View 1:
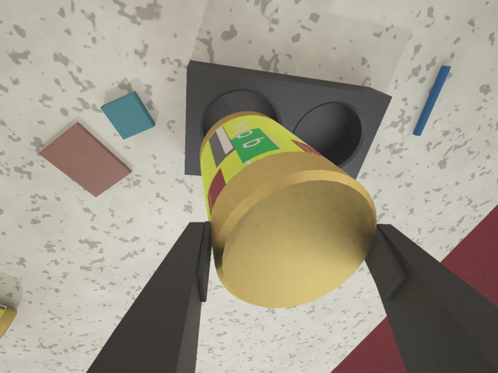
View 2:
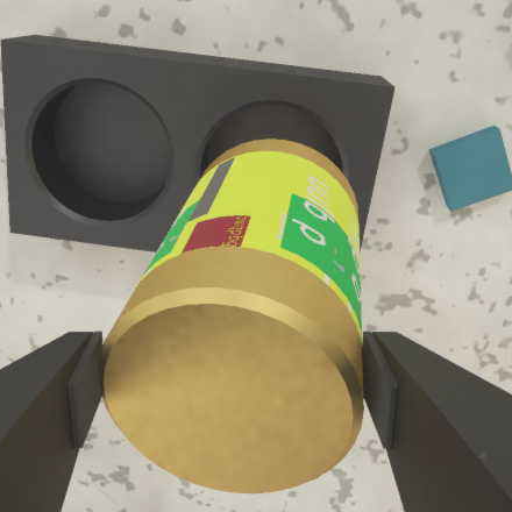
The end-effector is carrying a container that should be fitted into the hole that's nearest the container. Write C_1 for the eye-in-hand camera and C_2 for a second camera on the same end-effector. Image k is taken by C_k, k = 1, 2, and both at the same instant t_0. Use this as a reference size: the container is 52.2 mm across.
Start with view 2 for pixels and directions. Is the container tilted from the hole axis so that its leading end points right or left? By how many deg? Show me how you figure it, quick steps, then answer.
Leading end at [274, 215]
50 mm back along its center line: [250, 307]
If it were straight, that would be at [270, 290]
The difference has a component of 19.4 px left
At about 4.2 px/mm, that's 19.4 / 4.2 = 4.6 mm
Its tail end leans asin(4.6 / 50) = 5° that way, so its leading end points right
Answer: Right, 5°
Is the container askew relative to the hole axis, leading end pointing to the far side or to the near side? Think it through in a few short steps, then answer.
If it were straight, the container would be seen about 21° from end-on
It's seen about 27° from end-on
Its tail end leans 27 - 21 = 6° to the far side, so its leading end points to the near side
Answer: Near side
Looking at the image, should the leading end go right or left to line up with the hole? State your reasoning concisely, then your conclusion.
Leading end at [274, 215], hole at [270, 178]
Gap along the axis ≈ 39.9 mm
Pushed straight in, it lands at [275, 179]
Its miss has a component of 5.5 px right
Scale that way ≈ 2.63 px/mm
Offset = 5.5 / 2.63 = 2.1 mm
Answer: Left
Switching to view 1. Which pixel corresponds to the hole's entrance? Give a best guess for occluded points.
[241, 131]
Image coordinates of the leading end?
[244, 156]
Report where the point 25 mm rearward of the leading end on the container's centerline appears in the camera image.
[255, 173]
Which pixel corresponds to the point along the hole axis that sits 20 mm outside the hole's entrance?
[244, 143]
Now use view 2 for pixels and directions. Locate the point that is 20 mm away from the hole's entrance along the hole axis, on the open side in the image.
[269, 194]
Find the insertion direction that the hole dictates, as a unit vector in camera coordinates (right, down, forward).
[0.08, -0.38, 0.92]
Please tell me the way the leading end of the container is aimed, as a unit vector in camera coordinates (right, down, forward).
[0.18, -0.47, 0.87]
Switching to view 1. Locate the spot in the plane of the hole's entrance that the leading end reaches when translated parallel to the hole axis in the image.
[238, 131]
